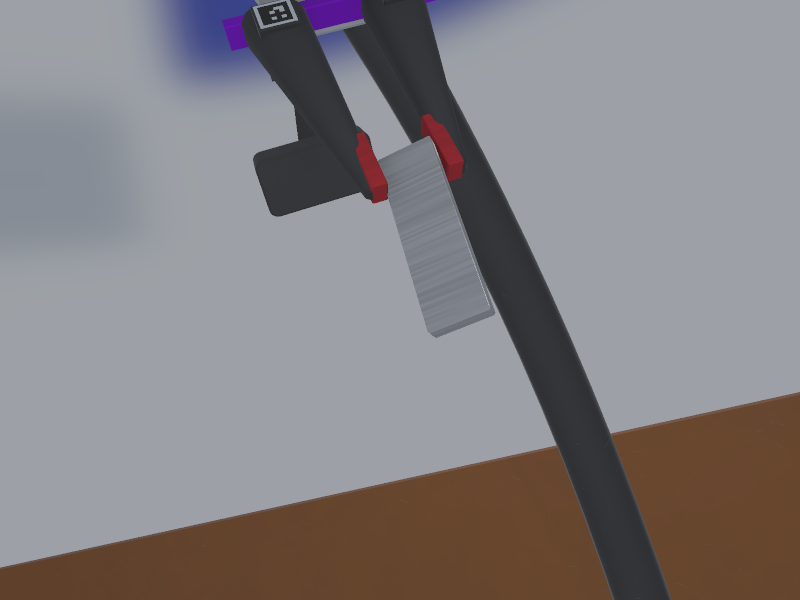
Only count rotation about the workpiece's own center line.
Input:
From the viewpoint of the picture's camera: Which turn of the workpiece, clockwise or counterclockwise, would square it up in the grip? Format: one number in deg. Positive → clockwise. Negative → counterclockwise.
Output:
+22
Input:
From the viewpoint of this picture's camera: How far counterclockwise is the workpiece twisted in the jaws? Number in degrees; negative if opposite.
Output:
+22
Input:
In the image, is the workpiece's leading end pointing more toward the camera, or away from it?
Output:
Toward
